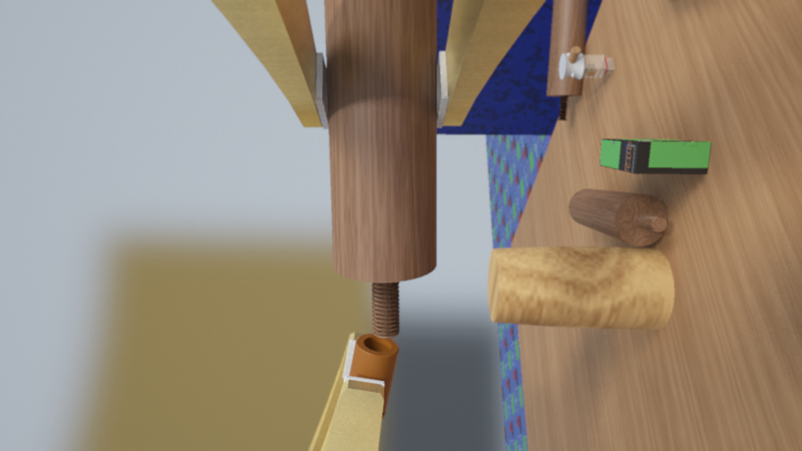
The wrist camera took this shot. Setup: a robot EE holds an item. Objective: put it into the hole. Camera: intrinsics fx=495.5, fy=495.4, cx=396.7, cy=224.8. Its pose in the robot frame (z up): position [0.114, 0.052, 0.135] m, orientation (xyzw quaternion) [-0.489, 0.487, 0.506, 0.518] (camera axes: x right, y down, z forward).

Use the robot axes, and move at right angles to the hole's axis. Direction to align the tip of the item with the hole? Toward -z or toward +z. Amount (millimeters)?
+z, 1.6 mm

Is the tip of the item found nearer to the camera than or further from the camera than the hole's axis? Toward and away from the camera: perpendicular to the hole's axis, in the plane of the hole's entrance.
Nearer

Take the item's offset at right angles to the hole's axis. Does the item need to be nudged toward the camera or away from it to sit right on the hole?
Away from it

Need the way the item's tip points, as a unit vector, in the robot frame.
[-0.96, 0.27, -0.01]

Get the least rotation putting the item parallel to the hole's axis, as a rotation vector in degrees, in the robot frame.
[3, 11, 0]

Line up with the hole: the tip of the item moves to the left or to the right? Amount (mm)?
Left, 1.9 mm

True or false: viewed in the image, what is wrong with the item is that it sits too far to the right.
True

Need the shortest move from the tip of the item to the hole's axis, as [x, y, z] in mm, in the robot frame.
[3.7, 12.5, 1.6]

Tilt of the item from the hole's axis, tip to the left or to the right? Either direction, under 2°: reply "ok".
Right

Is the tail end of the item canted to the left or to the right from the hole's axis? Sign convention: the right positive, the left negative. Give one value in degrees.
-12

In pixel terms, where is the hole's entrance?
(377, 344)

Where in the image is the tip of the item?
(386, 332)

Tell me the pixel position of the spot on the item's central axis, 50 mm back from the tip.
(383, 160)

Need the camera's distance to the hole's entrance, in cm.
16.4 cm

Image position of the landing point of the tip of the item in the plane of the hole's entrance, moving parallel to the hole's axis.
(379, 366)
